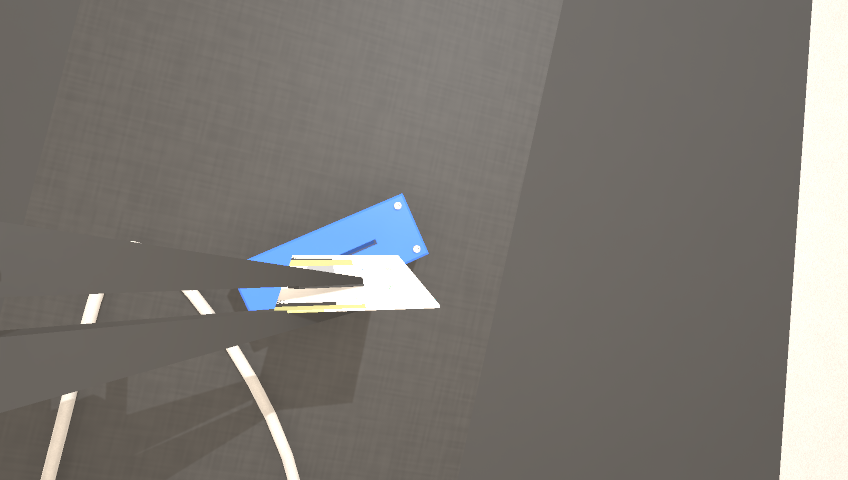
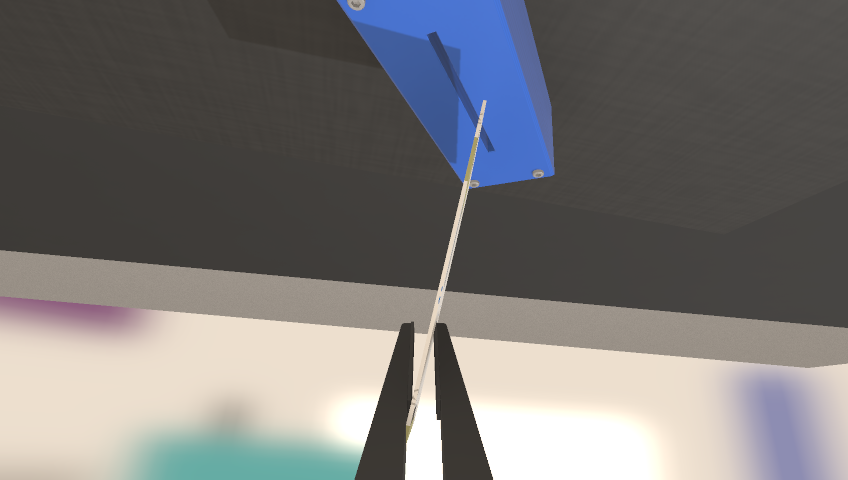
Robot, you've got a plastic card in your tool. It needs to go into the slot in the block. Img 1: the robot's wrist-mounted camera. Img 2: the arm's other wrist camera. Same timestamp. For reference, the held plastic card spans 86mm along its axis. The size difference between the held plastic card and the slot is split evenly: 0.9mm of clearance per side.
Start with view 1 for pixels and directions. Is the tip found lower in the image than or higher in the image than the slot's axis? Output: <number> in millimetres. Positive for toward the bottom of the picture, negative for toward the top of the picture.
-4.0

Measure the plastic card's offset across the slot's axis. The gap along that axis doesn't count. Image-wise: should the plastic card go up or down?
Down

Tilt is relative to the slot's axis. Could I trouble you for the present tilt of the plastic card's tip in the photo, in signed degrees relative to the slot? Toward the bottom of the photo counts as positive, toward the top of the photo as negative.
-9°

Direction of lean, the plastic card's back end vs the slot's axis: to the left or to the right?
right

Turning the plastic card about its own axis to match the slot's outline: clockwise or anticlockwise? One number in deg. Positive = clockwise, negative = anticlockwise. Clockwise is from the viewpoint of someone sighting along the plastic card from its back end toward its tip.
-24

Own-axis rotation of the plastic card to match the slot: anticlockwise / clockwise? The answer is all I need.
anticlockwise
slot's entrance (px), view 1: (329, 262)
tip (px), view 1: (346, 255)
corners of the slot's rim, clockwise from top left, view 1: (279, 281), (375, 239), (377, 243), (281, 285)
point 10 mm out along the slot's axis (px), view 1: (327, 263)
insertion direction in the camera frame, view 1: [-0.16, 0.00, 0.99]
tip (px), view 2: (474, 151)
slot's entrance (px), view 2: (466, 103)
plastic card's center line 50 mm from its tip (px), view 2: (440, 300)
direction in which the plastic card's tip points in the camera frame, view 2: [0.24, -0.92, 0.30]
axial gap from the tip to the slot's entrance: 11.3 mm
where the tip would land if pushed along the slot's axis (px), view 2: (475, 123)
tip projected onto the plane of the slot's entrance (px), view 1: (347, 254)

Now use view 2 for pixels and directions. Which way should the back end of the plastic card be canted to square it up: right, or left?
It should be canted right.

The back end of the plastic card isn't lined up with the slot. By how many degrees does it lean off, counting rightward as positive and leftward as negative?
-10°

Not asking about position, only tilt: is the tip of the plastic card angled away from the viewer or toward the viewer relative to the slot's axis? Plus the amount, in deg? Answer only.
toward, 4°
